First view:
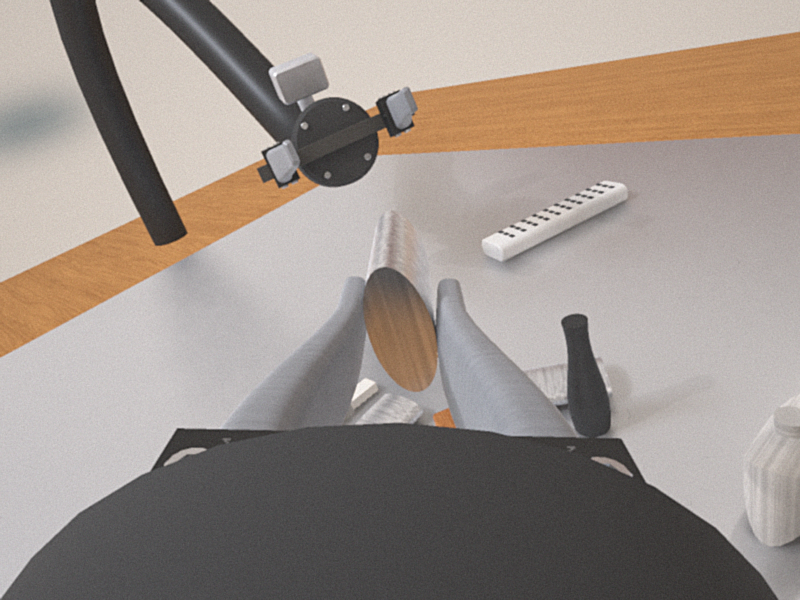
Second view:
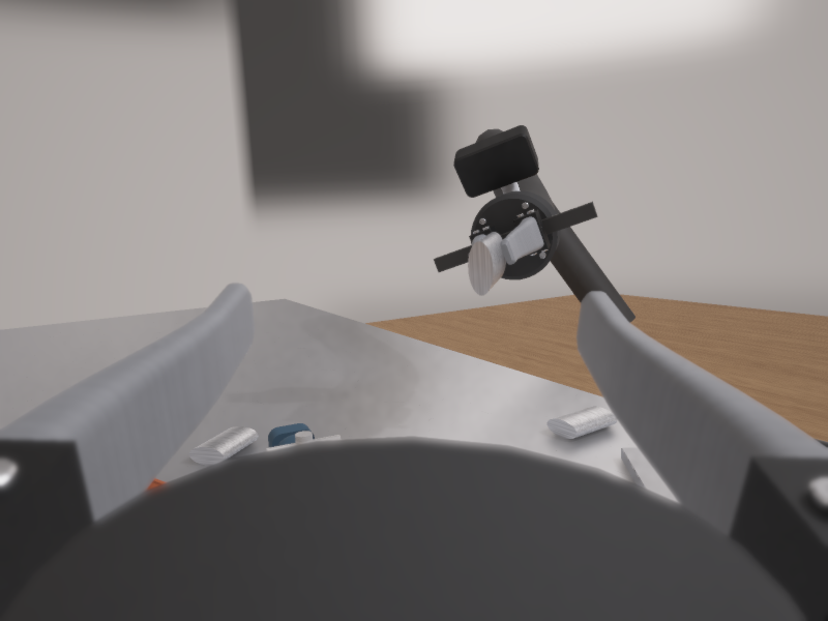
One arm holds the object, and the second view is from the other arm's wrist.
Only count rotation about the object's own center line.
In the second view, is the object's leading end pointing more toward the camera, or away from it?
Toward
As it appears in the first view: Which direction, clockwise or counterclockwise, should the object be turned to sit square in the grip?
Clockwise
